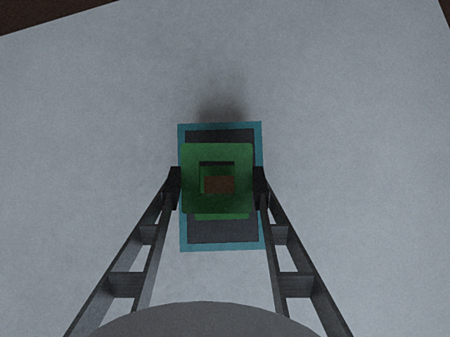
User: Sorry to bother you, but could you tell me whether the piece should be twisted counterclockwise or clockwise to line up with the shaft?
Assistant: Counterclockwise
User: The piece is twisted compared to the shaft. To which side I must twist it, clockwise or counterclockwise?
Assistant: Counterclockwise
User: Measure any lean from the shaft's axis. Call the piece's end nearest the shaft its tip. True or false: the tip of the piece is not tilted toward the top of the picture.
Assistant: False
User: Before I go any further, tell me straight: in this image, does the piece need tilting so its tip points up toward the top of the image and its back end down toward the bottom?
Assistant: No
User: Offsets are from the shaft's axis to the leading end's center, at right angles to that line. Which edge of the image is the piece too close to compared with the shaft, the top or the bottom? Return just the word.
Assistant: top
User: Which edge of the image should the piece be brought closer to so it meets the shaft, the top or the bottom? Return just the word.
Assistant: bottom
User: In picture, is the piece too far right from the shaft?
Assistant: No
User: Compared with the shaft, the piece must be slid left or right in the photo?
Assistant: Right
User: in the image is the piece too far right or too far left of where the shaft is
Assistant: too far left
